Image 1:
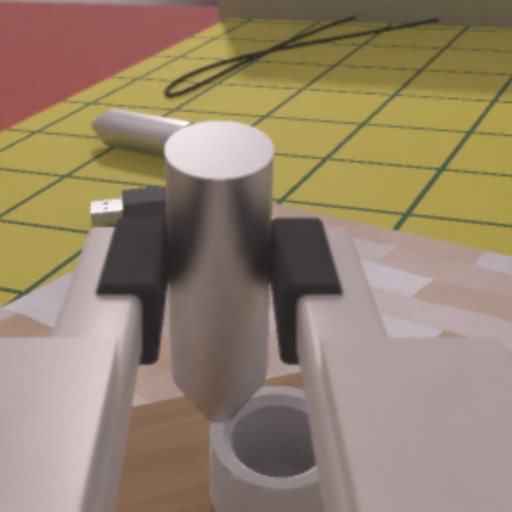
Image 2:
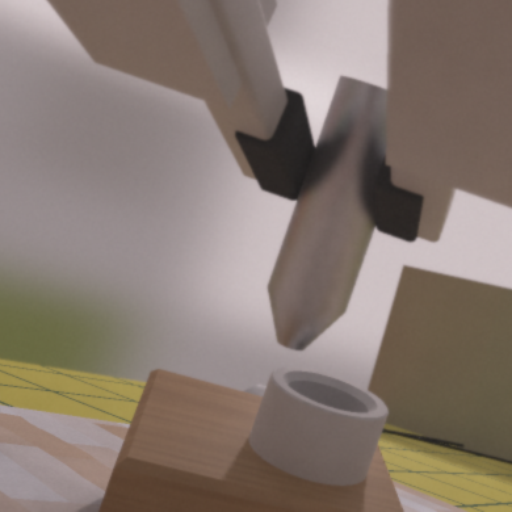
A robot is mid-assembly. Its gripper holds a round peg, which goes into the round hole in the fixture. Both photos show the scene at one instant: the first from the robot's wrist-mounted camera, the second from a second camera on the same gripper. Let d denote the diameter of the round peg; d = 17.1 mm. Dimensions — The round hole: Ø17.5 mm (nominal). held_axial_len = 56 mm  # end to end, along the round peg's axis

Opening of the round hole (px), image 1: [278, 434]
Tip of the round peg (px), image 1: [219, 411]
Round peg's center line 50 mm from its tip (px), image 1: [219, 179]
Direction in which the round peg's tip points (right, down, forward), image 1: [0.00, 0.88, 0.48]
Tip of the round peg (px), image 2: [290, 345]
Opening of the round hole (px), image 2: [330, 391]
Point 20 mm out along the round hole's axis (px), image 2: [362, 300]
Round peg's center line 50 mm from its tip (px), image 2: [369, 116]
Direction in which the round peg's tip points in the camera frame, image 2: [-0.33, 0.94, 0.02]
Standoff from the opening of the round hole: 6 mm
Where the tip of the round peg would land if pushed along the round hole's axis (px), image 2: [280, 373]
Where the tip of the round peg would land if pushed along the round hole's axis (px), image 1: [219, 436]

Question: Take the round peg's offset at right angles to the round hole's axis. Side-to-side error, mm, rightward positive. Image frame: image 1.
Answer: -11 mm

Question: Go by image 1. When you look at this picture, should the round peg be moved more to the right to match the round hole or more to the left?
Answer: right

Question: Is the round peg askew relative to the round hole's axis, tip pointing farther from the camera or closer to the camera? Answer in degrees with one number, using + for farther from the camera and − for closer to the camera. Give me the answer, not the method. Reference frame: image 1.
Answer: 0

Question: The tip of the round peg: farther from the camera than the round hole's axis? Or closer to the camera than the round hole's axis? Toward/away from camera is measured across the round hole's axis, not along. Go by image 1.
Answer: Closer

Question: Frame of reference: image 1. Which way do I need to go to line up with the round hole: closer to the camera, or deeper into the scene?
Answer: Deeper into the scene.

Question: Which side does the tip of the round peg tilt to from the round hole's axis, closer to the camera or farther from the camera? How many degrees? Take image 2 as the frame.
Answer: 0°
